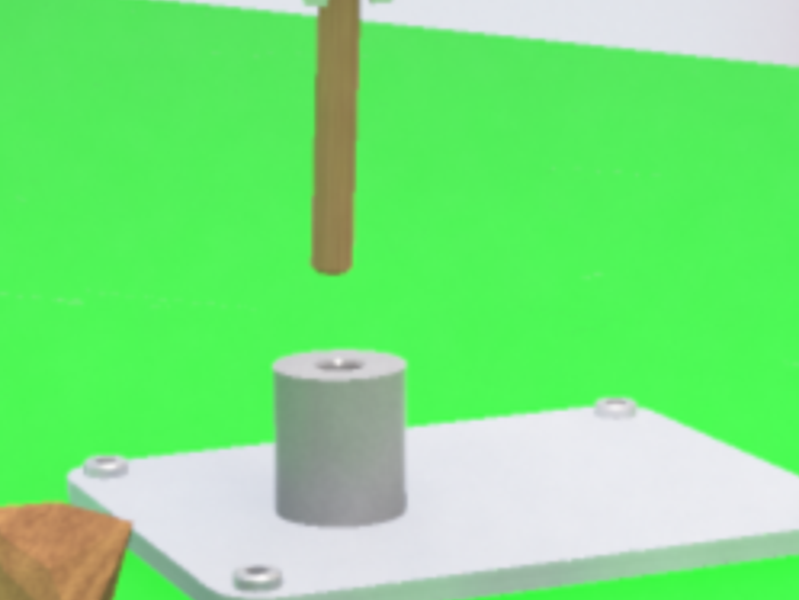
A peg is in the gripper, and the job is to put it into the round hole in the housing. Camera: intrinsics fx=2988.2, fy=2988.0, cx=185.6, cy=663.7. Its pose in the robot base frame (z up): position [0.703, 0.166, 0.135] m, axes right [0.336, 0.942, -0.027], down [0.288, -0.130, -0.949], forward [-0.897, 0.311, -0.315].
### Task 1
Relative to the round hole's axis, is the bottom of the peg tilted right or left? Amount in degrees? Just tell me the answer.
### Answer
left, 2.3°
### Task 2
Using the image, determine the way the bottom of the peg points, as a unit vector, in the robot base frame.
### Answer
[-0.01, -0.04, -1.00]
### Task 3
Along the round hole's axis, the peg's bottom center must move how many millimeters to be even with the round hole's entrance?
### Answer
11 mm
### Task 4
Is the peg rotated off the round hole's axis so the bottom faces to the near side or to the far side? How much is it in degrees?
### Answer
near side, 0.4°
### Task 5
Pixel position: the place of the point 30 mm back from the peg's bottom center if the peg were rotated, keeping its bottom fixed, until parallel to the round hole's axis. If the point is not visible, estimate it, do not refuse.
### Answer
(328, 28)
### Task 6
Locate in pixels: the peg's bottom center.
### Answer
(331, 272)
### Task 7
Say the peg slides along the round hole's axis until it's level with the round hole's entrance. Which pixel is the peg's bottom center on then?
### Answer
(332, 360)
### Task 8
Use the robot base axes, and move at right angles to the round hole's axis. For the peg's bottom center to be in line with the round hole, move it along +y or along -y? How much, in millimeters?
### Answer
0 mm
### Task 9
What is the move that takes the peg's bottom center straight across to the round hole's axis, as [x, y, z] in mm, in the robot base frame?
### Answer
[2.6, -0.1, 0.0]
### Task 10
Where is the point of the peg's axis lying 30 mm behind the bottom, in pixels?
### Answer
(338, 28)
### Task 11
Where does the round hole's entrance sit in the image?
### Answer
(339, 364)
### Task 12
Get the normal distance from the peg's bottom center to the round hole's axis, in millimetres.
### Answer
3 mm
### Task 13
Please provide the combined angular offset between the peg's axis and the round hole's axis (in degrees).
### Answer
2.3°
